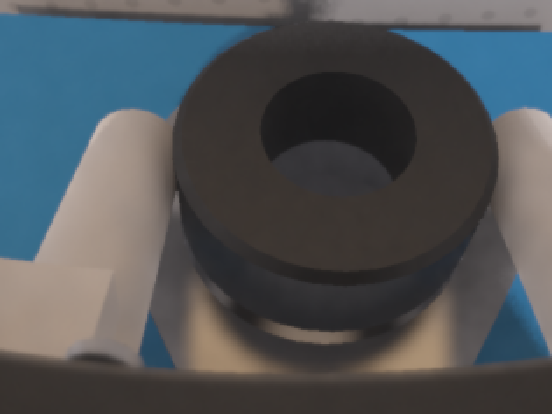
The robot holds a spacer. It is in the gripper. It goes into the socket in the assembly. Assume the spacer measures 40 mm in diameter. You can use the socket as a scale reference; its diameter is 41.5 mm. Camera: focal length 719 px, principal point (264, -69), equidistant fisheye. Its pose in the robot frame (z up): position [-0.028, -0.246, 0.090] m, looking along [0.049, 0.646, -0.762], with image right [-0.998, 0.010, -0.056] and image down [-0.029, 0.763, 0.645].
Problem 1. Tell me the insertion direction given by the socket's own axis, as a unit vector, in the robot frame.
[0.00, 1.00, 0.00]
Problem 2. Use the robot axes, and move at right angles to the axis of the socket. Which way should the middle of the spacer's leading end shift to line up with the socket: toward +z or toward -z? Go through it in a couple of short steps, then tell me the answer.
Move to the right ≈ 0.0 mm, along [-0.99, 0.00, 0.10]
Move away from the viewer ≈ 1.2 mm, along [-0.10, 0.00, -0.99]
z: 0.0 × 0.1 + 1.2 × -0.99 = -1.2 mm
=> -z
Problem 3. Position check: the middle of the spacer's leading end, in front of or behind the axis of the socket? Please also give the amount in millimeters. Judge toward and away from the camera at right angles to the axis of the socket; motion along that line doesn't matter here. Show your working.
Leading end at (327, 196), socket at (326, 206)
Gap along the axis ≈ 5.4 mm
Pushed straight in, it lands at (325, 214)
Its miss has a component of 7.1 px toward the viewer
Scale that way ≈ 6.09 px/mm
Offset = 7.1 / 6.09 = 1.2 mm
=> in front, 1.2 mm
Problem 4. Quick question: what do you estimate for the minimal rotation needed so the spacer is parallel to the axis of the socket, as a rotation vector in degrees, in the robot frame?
[-3, 0, 2]
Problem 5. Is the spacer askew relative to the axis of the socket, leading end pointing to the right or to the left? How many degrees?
left, 1°
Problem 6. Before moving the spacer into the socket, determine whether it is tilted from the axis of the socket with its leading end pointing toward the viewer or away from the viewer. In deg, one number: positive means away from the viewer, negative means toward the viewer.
-3
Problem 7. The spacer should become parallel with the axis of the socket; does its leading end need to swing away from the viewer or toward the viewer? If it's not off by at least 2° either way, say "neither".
away
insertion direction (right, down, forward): [0.01, 0.76, 0.65]
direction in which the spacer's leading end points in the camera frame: [-0.02, 0.79, 0.61]
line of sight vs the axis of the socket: 28°
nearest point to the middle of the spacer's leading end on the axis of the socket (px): (328, 188)
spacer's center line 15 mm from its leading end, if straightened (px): (335, 136)
